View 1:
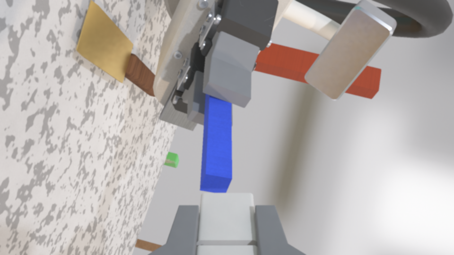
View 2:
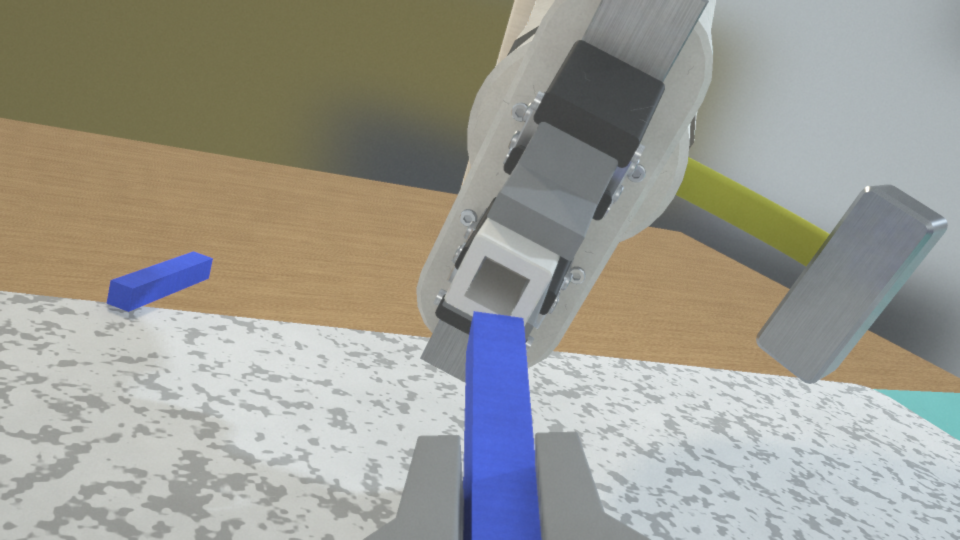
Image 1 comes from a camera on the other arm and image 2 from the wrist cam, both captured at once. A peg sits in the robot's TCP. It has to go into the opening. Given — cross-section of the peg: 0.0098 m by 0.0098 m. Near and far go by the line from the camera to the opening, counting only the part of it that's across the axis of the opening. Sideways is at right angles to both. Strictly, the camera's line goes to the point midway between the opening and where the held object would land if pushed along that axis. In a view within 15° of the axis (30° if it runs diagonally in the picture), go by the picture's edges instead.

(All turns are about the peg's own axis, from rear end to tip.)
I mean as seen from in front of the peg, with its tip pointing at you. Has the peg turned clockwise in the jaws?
no

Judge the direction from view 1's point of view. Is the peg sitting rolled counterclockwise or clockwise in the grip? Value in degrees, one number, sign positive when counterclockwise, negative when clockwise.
11
